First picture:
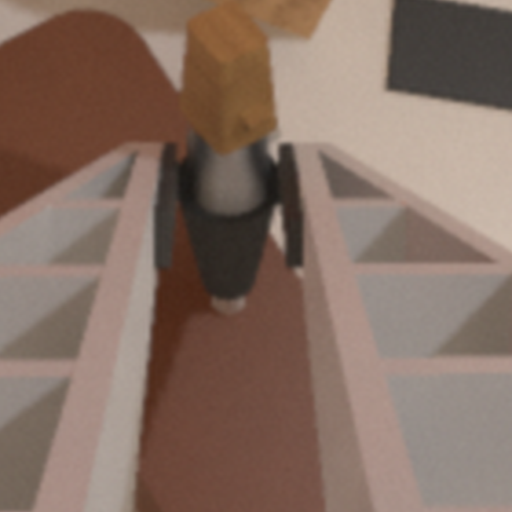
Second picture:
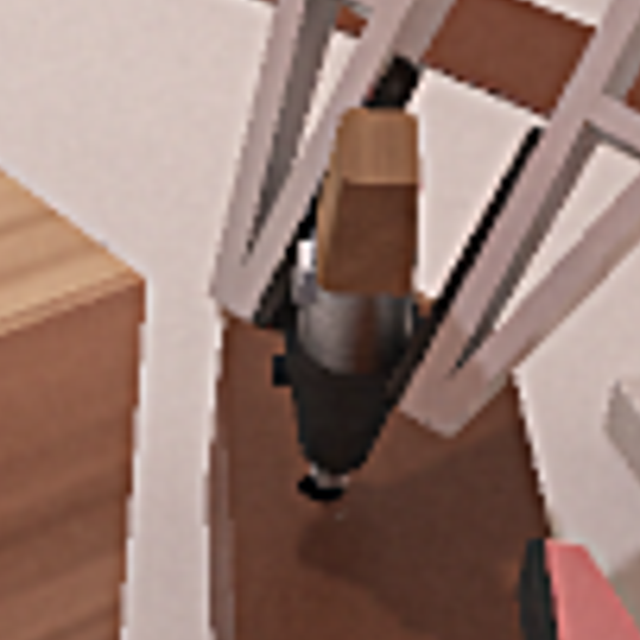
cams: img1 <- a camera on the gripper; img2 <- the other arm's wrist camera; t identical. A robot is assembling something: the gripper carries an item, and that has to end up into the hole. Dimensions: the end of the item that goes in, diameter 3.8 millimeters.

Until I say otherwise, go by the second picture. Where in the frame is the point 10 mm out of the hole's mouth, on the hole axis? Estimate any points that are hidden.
(334, 400)
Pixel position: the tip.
(331, 471)
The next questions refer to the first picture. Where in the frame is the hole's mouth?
(227, 289)
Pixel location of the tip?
(228, 301)
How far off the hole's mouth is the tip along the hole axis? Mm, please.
1 mm
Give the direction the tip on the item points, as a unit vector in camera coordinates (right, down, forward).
[-0.03, 0.61, 0.79]
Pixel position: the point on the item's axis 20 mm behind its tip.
(228, 203)
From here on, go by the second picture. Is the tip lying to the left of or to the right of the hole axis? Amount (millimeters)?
1 mm right
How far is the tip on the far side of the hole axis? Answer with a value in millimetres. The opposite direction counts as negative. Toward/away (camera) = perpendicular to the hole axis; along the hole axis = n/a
+2
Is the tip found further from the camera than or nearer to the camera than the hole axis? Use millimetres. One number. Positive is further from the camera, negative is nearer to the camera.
+2
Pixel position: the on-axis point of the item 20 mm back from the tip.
(349, 354)
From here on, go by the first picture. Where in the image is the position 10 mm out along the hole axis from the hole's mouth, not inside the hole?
(240, 269)
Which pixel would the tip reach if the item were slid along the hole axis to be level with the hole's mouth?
(227, 302)
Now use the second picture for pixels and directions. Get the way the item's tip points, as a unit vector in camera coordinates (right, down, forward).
[0.02, 0.49, 0.87]
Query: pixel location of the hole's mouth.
(322, 487)
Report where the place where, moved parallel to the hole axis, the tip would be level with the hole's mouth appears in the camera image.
(330, 478)
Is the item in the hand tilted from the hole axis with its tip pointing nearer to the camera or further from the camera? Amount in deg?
21.9° further
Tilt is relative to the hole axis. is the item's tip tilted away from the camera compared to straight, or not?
yes
